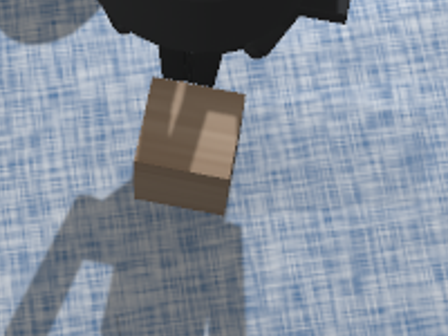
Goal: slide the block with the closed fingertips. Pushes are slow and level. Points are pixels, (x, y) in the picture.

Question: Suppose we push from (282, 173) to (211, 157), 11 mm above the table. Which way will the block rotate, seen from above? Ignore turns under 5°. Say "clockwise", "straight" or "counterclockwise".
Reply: straight
